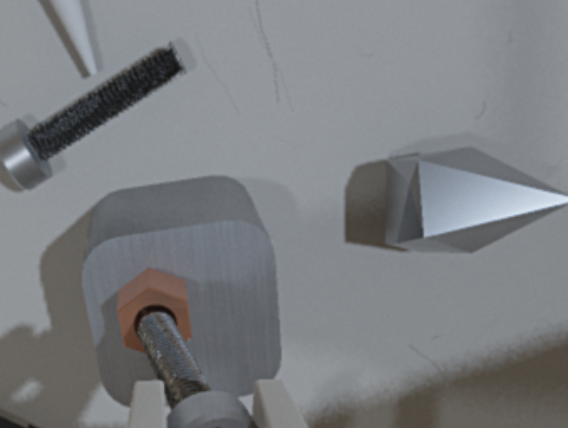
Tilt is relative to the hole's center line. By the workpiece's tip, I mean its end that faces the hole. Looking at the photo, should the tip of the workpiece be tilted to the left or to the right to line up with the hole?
To the right.
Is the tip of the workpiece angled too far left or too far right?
Too far left
